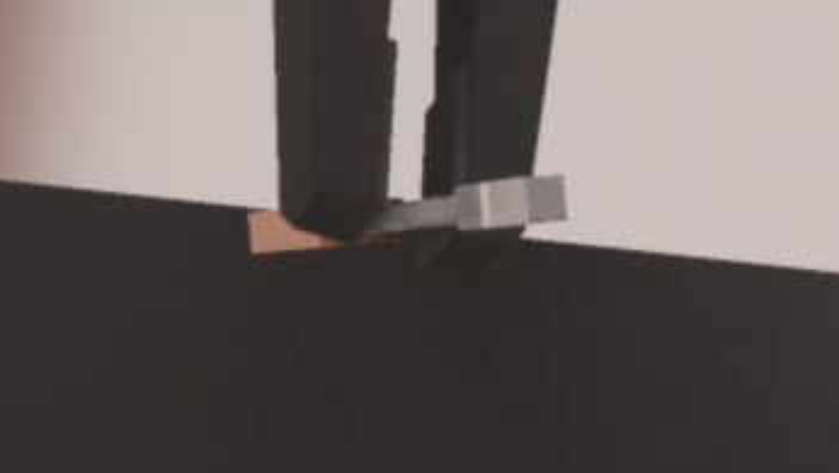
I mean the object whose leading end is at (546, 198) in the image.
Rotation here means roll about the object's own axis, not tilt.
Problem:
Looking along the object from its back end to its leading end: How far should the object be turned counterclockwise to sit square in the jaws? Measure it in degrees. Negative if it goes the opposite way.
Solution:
20

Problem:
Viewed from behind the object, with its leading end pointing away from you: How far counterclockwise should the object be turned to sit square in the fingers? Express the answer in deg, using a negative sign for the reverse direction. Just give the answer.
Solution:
20
